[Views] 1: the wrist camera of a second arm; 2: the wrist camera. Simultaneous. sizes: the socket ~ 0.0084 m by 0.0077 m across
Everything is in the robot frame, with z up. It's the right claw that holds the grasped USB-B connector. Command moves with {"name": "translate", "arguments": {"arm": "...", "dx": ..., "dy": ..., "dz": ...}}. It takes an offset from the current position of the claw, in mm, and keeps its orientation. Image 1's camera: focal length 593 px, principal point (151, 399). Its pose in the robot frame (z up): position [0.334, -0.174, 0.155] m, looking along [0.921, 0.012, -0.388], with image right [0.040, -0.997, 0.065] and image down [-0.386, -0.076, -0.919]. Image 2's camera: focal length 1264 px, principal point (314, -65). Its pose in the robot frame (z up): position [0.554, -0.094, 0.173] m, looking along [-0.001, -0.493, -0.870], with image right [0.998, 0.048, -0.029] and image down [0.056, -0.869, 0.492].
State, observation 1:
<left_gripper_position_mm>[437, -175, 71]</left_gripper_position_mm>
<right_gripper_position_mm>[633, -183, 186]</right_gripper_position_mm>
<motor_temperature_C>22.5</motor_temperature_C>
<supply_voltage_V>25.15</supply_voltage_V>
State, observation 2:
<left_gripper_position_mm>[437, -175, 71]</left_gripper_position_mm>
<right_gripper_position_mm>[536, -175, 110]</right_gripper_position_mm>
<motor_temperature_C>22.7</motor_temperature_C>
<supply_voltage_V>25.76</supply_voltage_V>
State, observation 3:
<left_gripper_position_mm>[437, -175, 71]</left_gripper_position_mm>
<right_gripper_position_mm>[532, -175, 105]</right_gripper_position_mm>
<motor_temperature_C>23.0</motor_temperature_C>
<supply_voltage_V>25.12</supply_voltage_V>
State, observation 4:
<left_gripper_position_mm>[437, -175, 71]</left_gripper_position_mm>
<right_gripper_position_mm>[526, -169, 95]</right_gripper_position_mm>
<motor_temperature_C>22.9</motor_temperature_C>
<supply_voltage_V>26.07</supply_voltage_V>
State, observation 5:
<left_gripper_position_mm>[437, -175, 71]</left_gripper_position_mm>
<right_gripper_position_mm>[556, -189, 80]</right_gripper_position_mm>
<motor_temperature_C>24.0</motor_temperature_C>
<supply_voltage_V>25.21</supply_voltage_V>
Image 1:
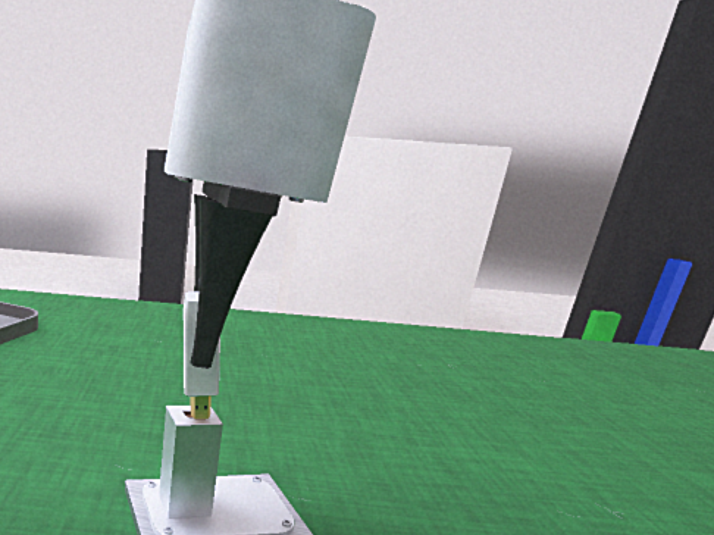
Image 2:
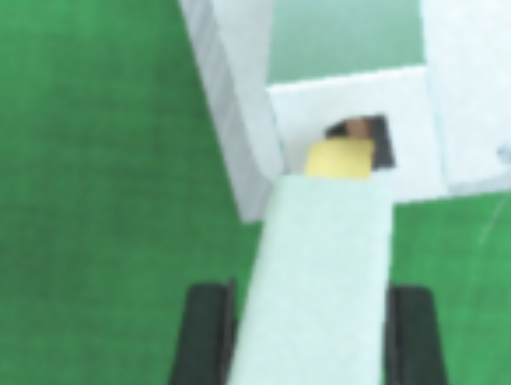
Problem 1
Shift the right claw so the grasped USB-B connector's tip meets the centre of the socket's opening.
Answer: {"name": "translate", "arguments": {"arm": "right", "dx": 2, "dy": 3, "dz": -1}}
